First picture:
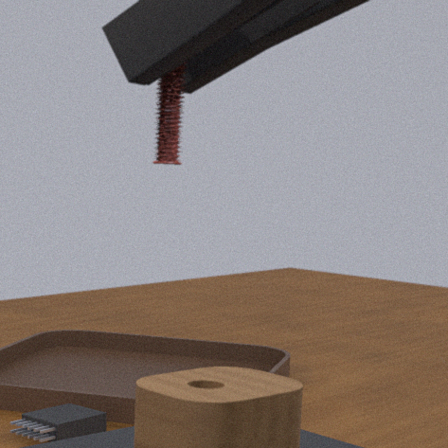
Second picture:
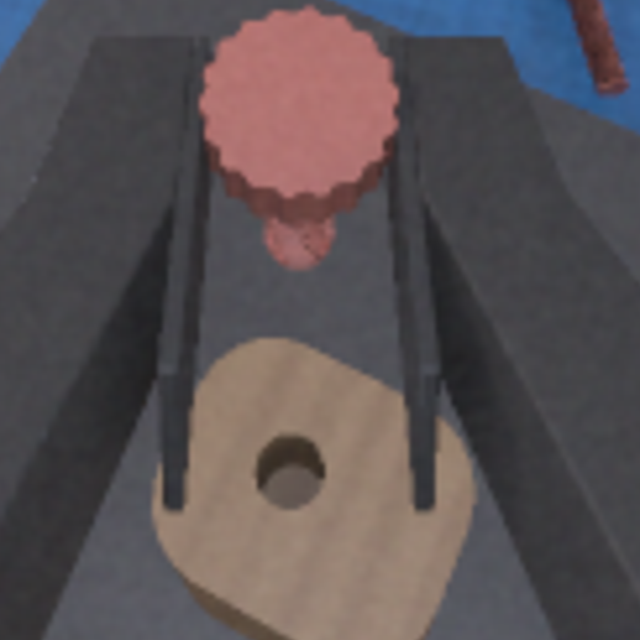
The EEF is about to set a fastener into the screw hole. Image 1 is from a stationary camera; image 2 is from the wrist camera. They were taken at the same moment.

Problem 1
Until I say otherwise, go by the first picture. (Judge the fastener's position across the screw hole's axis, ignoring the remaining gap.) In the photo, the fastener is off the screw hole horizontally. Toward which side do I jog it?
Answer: The right side

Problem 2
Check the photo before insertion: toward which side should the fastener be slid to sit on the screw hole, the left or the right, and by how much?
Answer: The right, 9 mm

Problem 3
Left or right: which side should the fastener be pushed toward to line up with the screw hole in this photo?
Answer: right

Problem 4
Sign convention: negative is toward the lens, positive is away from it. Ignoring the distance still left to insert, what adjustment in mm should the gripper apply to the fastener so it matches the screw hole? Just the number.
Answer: -6
